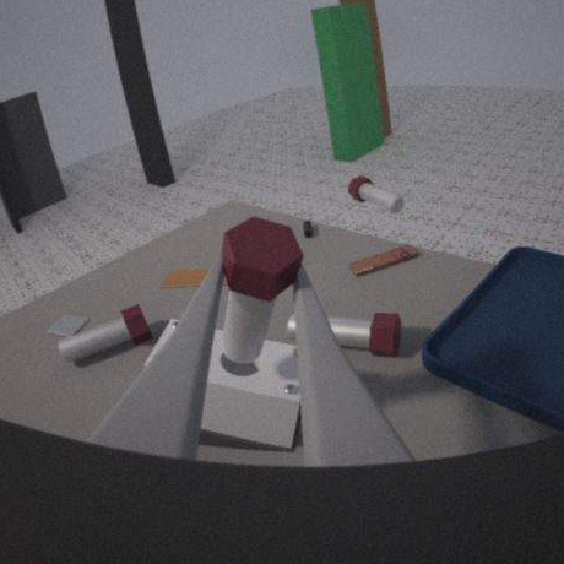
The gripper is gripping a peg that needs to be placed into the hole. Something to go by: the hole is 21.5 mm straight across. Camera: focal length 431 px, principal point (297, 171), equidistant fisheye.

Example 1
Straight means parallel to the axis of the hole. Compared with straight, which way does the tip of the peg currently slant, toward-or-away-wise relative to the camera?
Away from the camera
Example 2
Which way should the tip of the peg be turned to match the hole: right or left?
Right
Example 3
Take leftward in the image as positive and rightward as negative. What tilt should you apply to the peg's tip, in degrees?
-5°
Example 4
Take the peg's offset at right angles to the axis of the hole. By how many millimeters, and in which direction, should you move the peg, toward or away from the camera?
6.1 mm away from the camera
